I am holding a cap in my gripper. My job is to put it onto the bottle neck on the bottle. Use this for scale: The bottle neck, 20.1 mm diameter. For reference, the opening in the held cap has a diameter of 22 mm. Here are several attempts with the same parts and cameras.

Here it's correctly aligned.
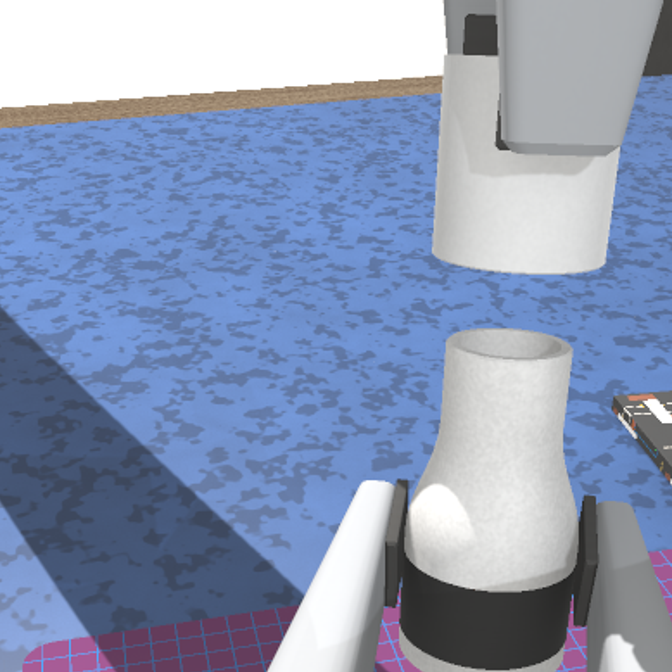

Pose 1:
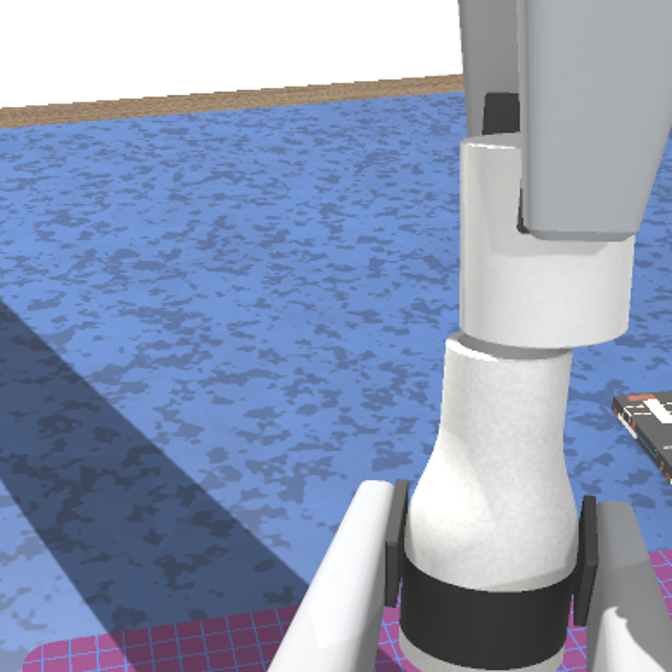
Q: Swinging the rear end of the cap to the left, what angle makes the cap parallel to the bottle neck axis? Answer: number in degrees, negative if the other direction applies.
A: -4
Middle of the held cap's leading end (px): [542, 325]
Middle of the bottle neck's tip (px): [509, 343]
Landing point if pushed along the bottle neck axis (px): [540, 342]
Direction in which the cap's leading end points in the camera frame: [0.03, 0.91, 0.42]

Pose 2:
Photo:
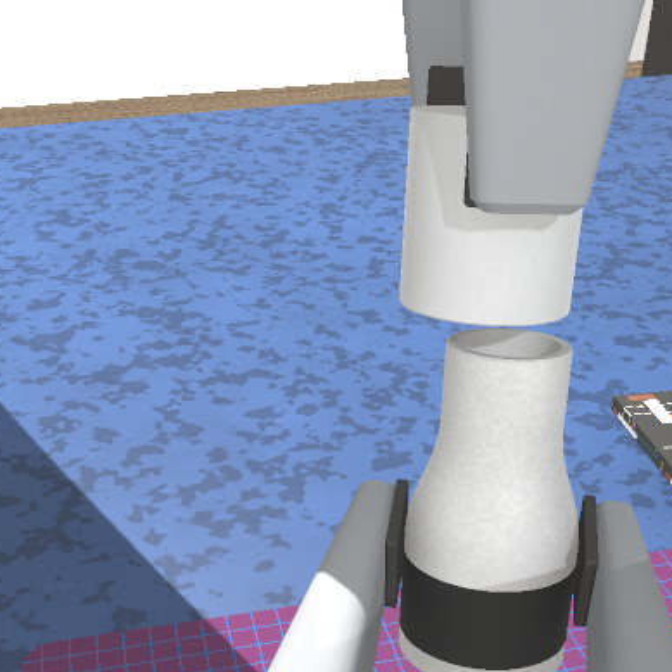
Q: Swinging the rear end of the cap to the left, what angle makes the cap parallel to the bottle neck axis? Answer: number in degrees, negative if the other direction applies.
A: 1
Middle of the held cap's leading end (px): [483, 305]
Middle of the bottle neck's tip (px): [509, 343]
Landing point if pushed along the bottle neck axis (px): [480, 343]
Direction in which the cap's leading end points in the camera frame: [-0.05, 0.91, 0.42]

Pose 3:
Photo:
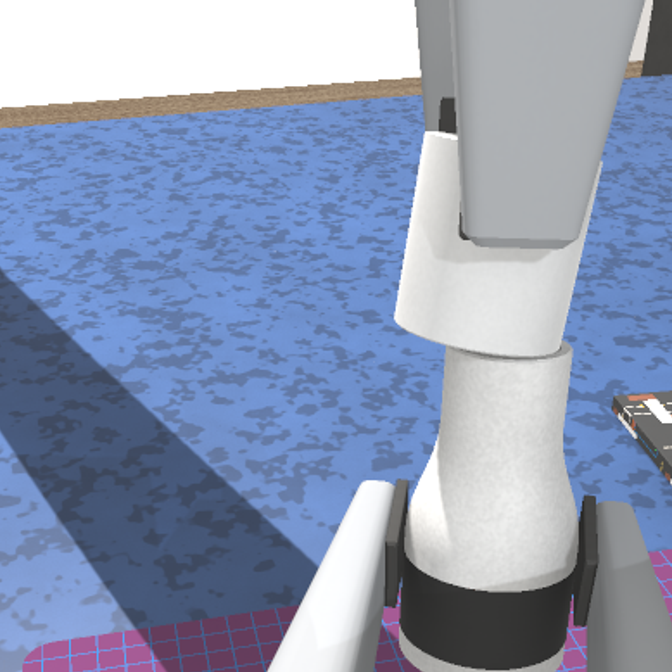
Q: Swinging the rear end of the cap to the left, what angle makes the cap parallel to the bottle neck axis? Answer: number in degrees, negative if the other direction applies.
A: 6
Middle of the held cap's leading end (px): [476, 332]
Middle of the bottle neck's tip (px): [509, 343]
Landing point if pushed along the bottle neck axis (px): [475, 343]
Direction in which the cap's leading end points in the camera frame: [-0.15, 0.91, 0.39]
